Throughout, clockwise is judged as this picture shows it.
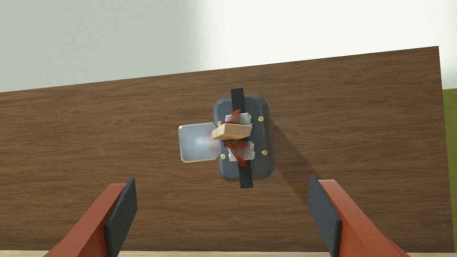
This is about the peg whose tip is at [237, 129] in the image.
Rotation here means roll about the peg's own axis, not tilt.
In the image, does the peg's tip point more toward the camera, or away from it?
toward

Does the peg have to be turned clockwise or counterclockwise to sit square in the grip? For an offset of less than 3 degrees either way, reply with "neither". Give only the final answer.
counterclockwise

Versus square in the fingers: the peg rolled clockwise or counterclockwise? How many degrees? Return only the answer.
10 degrees clockwise
